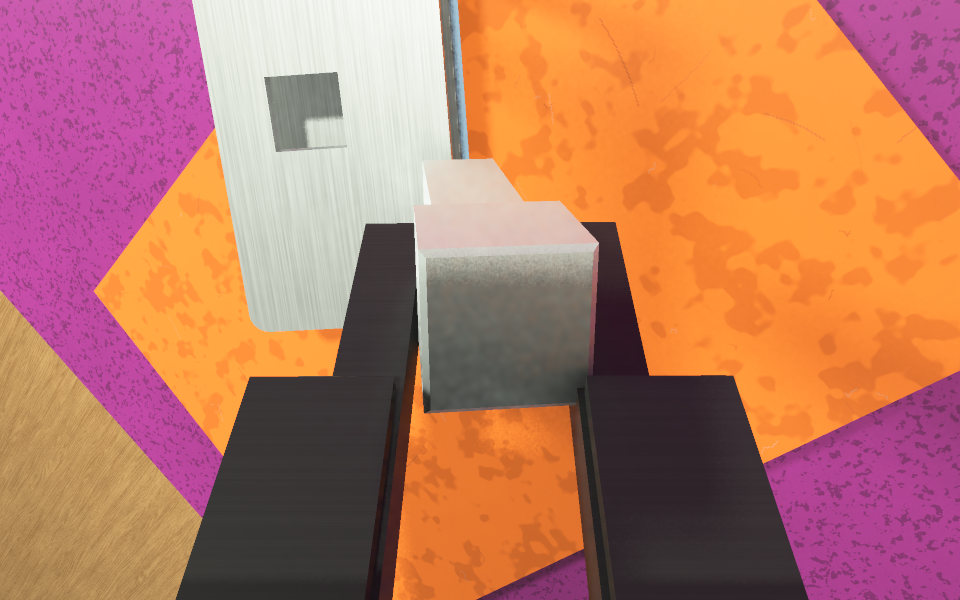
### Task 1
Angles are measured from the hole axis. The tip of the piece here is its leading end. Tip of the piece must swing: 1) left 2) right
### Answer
2
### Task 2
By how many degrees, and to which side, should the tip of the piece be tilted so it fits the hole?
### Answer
8.2° to the right
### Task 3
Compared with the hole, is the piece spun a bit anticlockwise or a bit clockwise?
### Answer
clockwise
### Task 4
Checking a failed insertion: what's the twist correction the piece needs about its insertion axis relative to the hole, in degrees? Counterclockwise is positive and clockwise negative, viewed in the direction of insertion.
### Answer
3.6°
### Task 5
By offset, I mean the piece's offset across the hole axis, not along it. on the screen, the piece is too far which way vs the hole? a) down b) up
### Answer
a
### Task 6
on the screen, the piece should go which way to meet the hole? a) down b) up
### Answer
b
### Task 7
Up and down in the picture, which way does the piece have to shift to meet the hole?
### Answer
Up
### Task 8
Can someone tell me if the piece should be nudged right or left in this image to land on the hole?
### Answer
It should be nudged left.
